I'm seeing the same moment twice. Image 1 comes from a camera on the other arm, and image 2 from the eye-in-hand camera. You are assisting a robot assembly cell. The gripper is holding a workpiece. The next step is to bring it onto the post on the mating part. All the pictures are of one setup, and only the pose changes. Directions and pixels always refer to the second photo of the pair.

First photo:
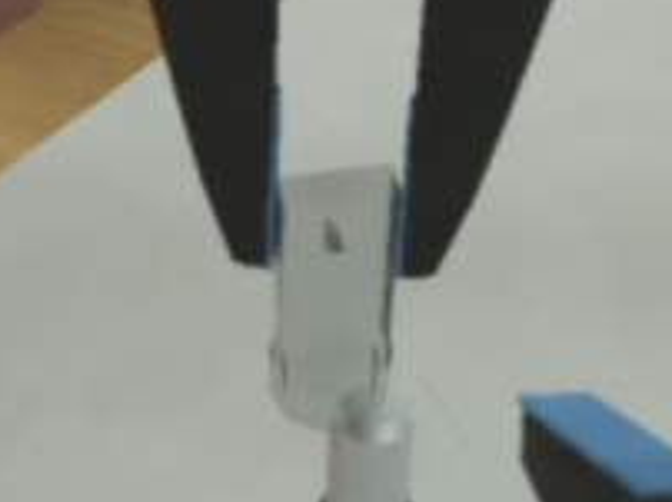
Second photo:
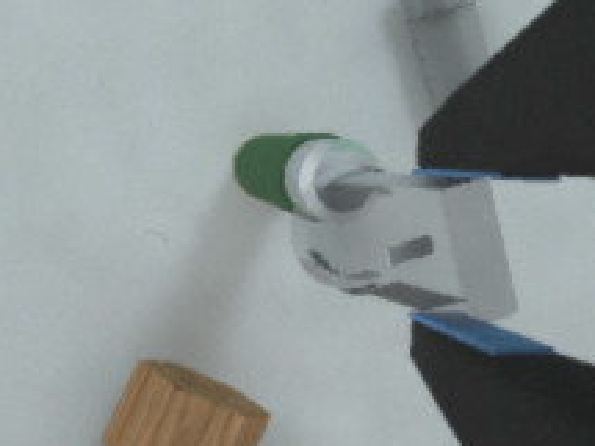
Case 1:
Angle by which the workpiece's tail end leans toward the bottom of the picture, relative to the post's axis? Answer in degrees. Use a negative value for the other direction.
0

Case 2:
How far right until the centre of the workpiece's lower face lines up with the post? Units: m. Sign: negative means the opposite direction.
0.000
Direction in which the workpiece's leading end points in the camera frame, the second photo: [-0.39, 0.00, 0.92]

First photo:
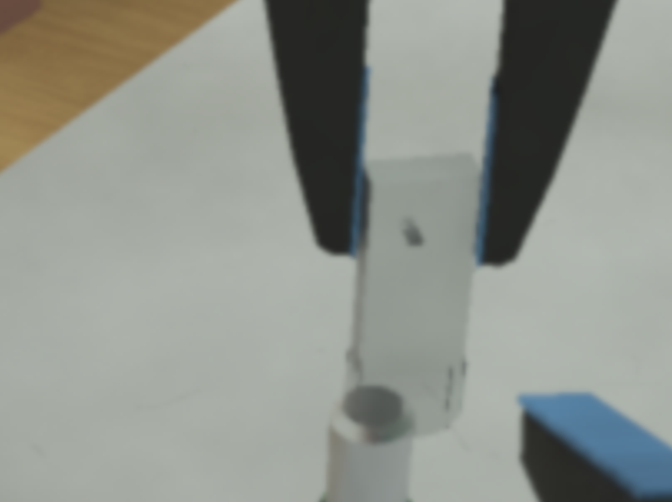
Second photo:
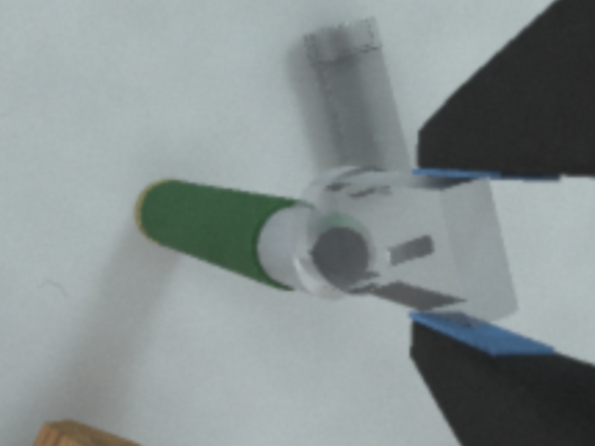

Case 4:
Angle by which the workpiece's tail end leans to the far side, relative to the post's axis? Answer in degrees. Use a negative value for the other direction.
-2

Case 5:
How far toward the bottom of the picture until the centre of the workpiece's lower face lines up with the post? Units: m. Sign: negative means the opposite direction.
+0.005
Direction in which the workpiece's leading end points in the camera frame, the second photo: [-0.39, 0.00, 0.92]

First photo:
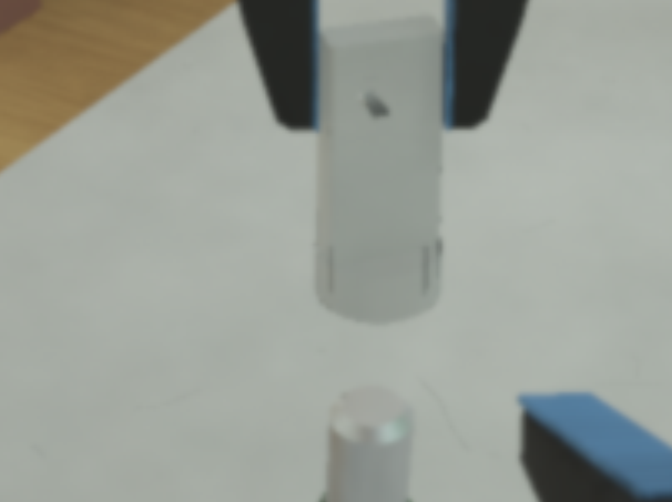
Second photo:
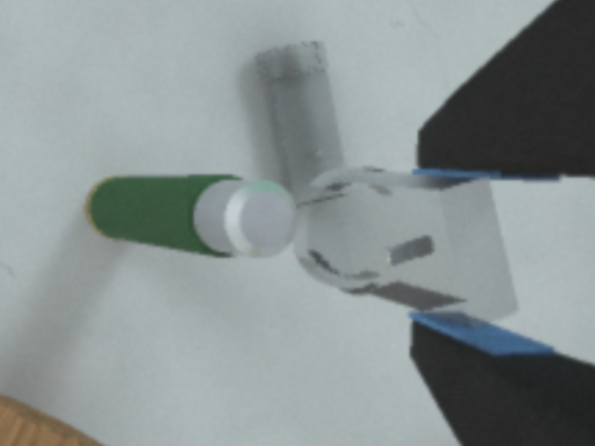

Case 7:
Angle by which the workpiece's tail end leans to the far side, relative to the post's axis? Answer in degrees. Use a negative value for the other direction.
-4

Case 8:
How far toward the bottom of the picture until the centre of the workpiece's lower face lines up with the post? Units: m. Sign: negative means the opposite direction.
0.000
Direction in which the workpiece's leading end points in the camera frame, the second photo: [-0.39, 0.00, 0.92]
